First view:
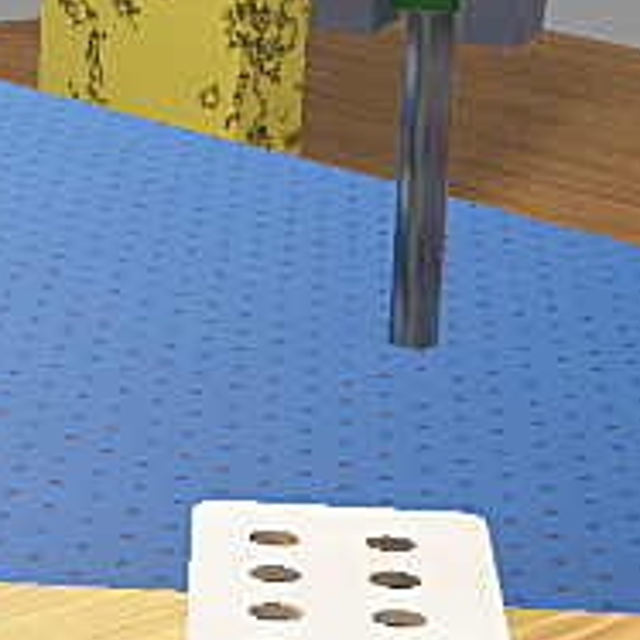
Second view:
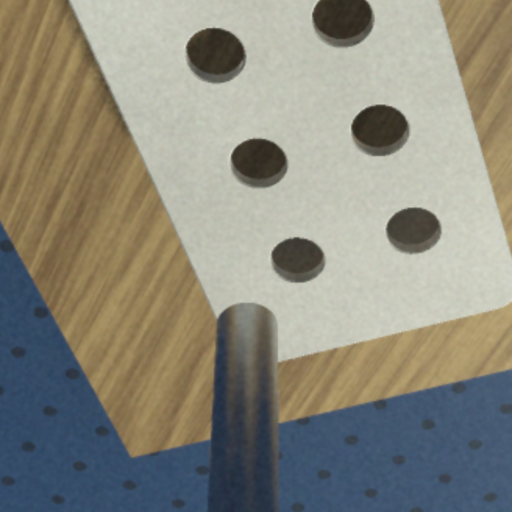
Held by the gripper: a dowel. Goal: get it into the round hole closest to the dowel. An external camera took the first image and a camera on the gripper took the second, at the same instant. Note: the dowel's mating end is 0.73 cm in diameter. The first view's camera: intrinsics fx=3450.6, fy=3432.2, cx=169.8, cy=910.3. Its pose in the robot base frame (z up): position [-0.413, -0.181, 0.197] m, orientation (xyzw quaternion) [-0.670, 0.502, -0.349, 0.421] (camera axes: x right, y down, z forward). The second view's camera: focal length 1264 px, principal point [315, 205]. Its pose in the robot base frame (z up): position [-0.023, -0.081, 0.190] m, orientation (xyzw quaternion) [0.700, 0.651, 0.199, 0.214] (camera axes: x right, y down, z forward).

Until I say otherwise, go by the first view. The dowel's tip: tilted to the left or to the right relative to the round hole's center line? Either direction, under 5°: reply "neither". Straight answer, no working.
neither
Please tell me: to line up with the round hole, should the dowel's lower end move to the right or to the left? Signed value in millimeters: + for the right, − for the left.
0.0
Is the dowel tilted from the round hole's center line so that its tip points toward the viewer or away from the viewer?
Toward
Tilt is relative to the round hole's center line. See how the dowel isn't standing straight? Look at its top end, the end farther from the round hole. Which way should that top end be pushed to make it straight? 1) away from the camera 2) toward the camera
2
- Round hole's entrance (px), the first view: [395, 579]
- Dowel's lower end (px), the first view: [413, 343]
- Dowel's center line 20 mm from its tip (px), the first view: [421, 204]
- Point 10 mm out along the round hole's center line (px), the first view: [400, 515]
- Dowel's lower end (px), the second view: [247, 325]
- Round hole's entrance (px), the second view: [258, 163]
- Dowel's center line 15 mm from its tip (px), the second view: [245, 418]
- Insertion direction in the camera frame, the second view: [0.00, -0.56, 0.83]
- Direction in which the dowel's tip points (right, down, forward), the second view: [-0.03, -0.60, 0.80]
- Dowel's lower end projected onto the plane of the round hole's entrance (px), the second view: [258, 163]
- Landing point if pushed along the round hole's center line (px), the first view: [395, 579]
